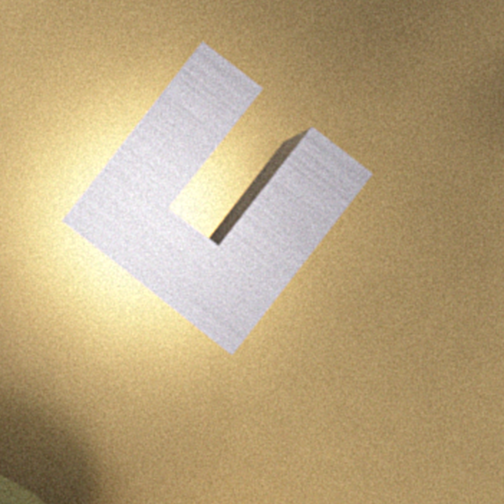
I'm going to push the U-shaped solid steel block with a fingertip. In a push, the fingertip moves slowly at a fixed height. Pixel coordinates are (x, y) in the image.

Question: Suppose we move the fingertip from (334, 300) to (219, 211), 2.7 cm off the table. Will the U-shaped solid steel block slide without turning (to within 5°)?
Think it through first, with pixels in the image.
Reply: In the image, it goes mostly left.
The center of mass is at (204, 206). Projected to the push's height, it's at (208, 205).
The push's line passes through the center of mass.
Pushing left, through the center of mass, slides it with almost no turn.
Answer: Yes.
